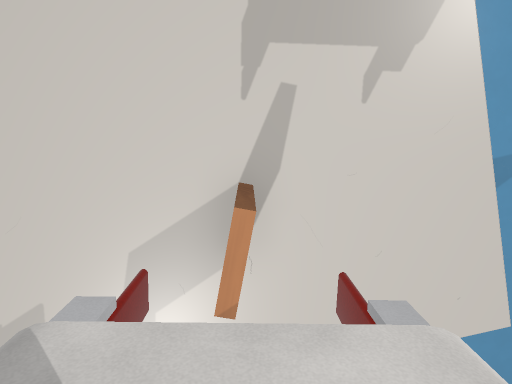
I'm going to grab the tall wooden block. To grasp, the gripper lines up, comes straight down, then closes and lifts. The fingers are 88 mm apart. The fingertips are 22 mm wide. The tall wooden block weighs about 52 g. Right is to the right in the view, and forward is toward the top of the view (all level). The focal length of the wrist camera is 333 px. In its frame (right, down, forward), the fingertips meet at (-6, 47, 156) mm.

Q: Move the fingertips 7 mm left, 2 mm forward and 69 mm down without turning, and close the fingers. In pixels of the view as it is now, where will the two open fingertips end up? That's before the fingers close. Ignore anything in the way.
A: (168, 241) and (299, 243)

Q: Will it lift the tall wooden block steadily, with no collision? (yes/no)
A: yes
